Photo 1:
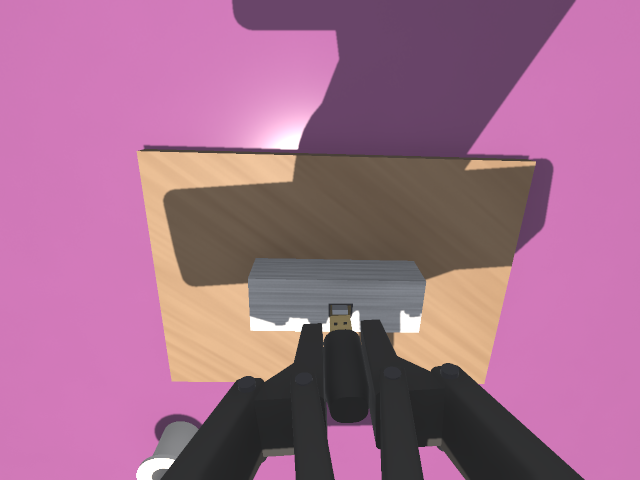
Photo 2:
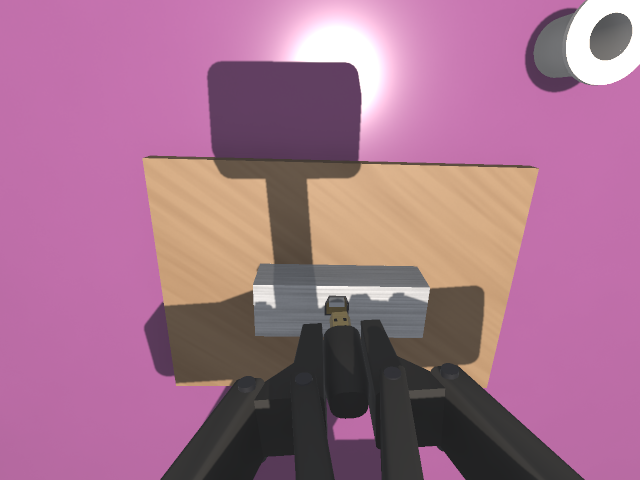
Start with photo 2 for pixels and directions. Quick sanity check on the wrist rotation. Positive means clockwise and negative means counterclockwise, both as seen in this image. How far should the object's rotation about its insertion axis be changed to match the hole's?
5°

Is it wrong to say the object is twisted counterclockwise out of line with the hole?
No

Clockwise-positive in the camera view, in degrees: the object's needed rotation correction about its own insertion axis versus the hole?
5°

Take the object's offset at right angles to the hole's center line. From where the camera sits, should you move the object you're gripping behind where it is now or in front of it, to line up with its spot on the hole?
In front
